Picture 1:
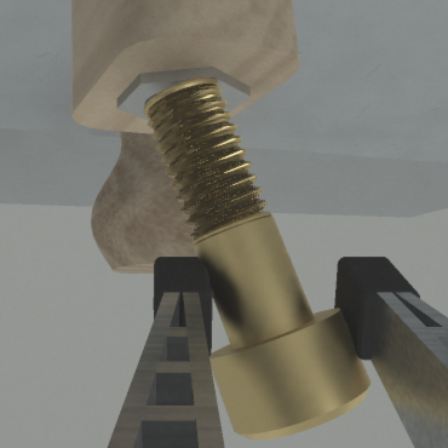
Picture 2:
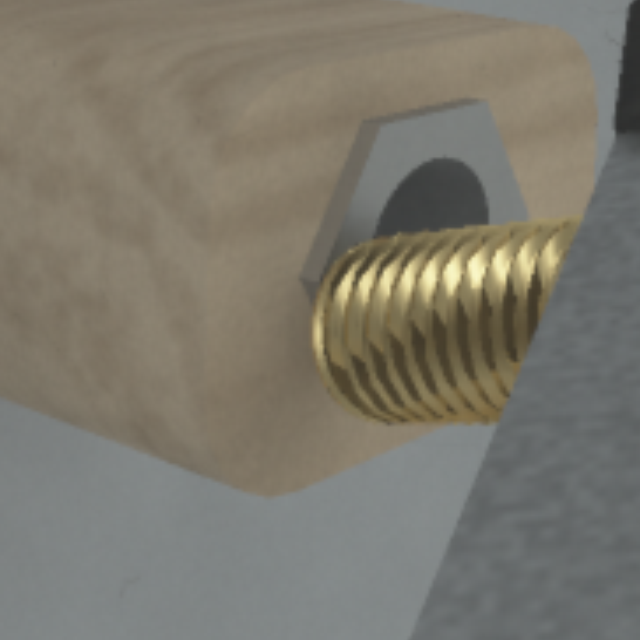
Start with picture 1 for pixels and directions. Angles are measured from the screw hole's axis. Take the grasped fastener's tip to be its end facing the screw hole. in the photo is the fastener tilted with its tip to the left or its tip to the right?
left
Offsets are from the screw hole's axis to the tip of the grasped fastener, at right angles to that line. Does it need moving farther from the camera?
Yes.
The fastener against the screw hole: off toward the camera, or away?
toward the camera
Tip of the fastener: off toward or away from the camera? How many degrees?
Toward, 3°
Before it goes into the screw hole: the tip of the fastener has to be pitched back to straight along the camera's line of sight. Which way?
Away from the lens
